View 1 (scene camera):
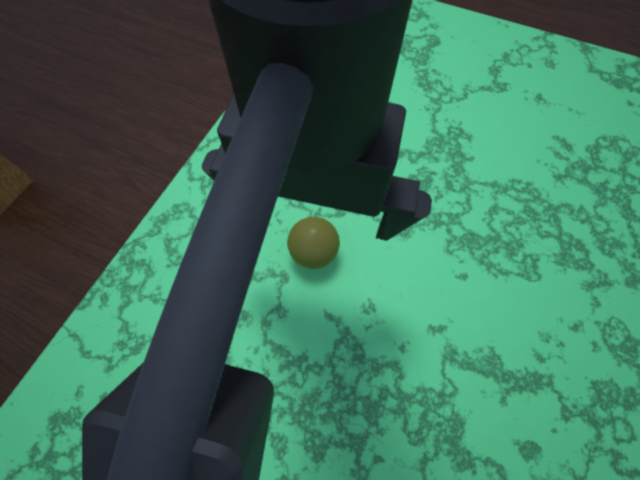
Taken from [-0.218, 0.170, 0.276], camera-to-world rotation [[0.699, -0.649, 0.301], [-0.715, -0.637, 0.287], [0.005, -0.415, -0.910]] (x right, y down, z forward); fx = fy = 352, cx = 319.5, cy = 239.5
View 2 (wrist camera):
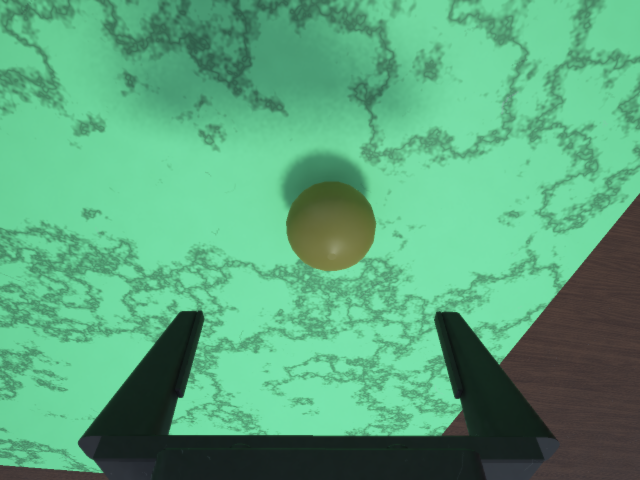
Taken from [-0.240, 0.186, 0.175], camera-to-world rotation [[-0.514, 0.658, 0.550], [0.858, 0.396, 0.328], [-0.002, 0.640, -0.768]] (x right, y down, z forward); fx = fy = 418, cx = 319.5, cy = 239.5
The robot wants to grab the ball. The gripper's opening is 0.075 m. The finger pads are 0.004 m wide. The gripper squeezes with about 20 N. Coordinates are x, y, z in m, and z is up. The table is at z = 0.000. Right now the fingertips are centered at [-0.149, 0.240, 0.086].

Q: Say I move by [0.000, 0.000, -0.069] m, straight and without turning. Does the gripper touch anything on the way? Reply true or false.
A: false

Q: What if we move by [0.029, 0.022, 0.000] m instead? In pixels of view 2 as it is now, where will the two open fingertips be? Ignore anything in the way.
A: [230, 376] and [428, 377]

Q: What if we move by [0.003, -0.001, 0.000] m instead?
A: [196, 317] and [426, 318]

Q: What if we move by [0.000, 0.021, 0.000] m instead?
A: [260, 334] and [481, 335]

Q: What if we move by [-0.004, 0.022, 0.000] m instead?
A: [269, 330] and [491, 330]
